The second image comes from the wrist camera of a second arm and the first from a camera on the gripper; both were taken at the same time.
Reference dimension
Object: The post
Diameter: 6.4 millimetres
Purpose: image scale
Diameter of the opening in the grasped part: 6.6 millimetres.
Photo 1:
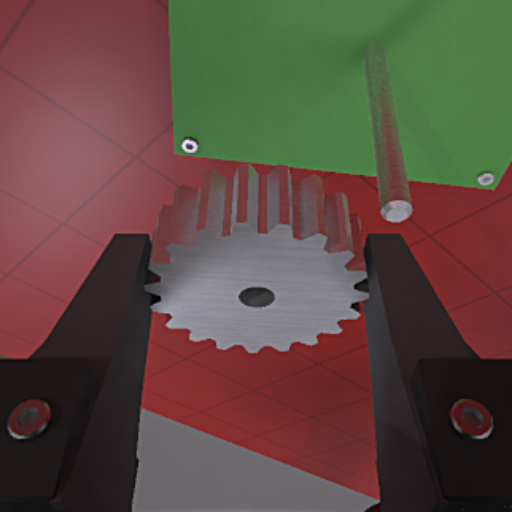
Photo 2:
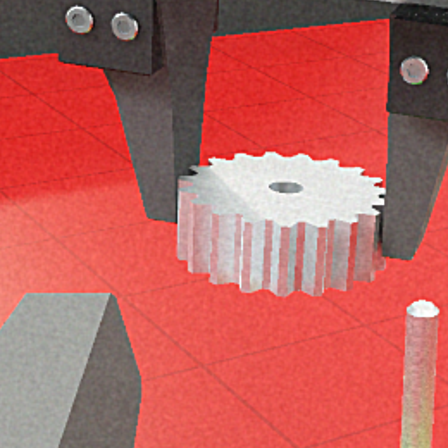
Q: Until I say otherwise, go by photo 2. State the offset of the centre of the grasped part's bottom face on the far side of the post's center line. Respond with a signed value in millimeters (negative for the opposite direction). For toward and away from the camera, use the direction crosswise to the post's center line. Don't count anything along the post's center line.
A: 5.7
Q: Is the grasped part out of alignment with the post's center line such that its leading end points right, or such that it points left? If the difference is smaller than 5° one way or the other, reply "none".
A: none
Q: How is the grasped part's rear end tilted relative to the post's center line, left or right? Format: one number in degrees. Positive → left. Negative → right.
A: -3
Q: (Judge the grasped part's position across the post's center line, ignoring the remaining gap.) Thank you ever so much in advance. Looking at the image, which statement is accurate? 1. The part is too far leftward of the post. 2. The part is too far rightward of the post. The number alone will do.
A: 1
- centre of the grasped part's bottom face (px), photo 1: (258, 240)
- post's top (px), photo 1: (397, 215)
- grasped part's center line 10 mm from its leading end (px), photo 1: (257, 281)
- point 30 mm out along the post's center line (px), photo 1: (415, 345)
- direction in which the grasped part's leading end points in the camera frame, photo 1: [0.00, -0.75, 0.66]
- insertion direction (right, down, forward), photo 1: [0.05, -0.76, 0.65]
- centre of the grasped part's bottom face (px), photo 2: (282, 253)
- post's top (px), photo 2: (423, 305)
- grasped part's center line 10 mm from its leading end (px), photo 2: (285, 205)
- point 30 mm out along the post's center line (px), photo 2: (430, 158)
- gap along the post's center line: 7.7 mm
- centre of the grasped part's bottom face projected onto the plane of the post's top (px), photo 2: (282, 289)
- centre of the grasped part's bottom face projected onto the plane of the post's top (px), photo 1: (260, 211)
